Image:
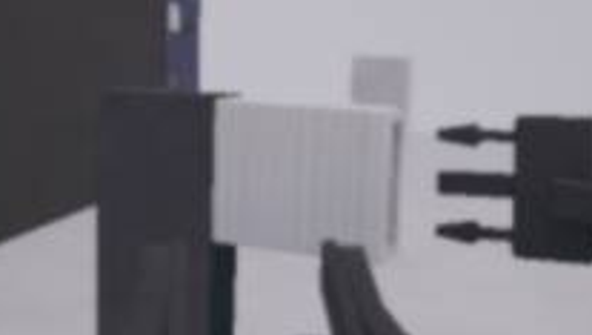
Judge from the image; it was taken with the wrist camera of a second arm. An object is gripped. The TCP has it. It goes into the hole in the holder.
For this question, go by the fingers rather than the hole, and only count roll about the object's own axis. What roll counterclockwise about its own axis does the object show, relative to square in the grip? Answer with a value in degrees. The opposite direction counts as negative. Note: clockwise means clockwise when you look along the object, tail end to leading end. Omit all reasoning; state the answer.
-3
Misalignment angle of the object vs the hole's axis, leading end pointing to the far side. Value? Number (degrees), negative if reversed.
8
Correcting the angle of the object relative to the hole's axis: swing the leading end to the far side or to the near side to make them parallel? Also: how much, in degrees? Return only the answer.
near side, 8 degrees
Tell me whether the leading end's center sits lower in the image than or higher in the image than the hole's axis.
higher
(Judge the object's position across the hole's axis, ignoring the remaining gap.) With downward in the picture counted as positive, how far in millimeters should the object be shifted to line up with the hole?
+2 mm
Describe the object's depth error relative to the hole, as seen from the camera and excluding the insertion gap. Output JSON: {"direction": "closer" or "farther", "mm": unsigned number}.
{"direction": "farther", "mm": 15}
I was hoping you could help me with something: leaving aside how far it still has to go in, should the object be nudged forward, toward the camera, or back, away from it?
forward
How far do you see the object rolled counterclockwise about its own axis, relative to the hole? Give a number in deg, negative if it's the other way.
-2
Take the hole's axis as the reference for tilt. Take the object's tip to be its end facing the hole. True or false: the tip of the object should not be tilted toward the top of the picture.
False
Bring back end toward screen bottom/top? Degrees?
Toward screen bottom, 3°
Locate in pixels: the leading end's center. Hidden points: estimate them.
(440, 182)
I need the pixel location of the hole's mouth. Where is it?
(394, 186)
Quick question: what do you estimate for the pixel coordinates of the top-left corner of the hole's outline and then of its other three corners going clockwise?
(392, 121), (402, 120), (395, 248), (385, 253)
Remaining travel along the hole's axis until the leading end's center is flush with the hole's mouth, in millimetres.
5 mm
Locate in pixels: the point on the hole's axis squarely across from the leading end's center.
(417, 189)
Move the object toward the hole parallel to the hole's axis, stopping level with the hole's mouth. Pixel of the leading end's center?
(418, 179)
